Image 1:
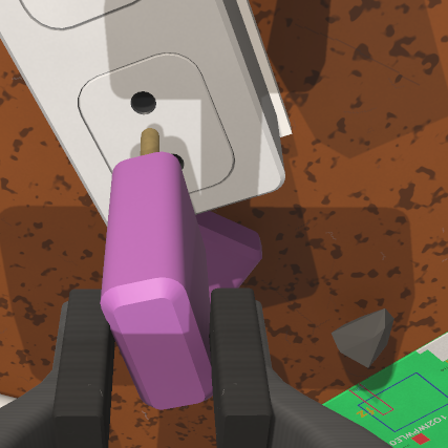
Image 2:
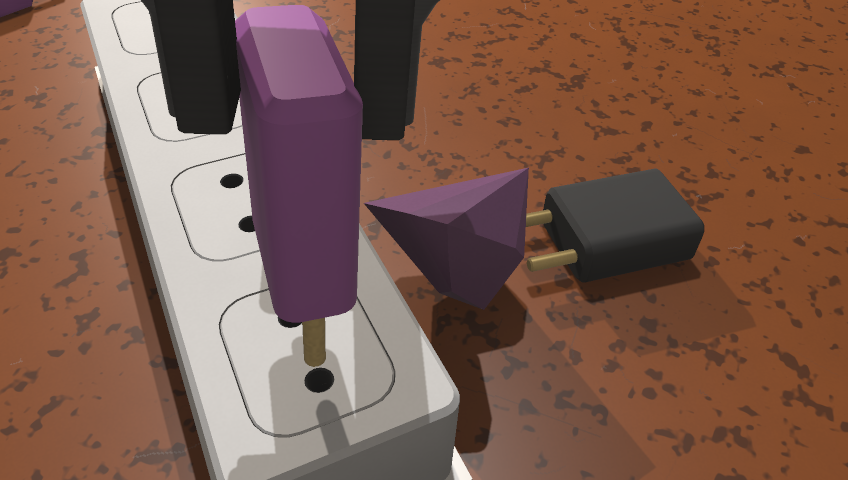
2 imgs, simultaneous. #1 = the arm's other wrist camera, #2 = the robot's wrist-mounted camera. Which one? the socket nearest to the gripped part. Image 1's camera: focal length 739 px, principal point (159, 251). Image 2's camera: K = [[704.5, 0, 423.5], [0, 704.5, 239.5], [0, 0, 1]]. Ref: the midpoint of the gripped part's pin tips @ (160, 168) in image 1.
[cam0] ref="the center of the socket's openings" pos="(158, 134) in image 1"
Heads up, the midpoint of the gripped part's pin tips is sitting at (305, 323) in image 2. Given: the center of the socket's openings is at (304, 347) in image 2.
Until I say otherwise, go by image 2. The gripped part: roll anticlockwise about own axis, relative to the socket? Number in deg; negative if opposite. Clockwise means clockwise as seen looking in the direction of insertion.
-7
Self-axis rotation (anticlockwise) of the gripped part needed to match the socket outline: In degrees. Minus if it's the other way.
7
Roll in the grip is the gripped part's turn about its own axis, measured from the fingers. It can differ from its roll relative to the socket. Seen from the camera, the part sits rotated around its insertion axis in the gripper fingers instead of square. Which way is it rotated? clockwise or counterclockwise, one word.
counterclockwise
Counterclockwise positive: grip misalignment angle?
+15°
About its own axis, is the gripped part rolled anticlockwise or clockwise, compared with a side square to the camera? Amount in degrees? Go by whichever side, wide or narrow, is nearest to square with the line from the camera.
anticlockwise, 10°
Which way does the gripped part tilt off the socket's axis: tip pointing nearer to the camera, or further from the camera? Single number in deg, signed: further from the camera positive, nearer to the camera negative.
-1
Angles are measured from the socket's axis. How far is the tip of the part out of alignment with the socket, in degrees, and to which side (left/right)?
3 degrees, left
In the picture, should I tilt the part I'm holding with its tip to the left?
No
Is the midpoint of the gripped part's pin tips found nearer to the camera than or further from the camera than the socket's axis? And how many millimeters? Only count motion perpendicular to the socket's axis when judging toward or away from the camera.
nearer, 2.8 mm
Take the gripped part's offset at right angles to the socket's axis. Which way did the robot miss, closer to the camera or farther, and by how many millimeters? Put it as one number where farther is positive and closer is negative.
-2.8 mm
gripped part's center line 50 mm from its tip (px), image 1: (161, 305)
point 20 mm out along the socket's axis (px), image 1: (153, 178)
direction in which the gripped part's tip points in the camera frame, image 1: [0.00, -0.62, 0.79]
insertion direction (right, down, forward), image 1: [0.05, -0.63, 0.77]
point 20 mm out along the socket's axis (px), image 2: (296, 288)
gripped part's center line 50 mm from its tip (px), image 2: (296, 125)
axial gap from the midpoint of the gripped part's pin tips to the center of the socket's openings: 11.7 mm
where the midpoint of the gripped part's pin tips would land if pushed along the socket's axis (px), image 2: (310, 356)
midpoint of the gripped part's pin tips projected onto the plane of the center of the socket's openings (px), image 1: (163, 143)
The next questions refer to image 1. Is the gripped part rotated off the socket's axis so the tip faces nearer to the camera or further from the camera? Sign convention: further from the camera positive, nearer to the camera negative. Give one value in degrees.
2
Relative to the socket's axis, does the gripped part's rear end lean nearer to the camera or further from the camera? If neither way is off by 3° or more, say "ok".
ok
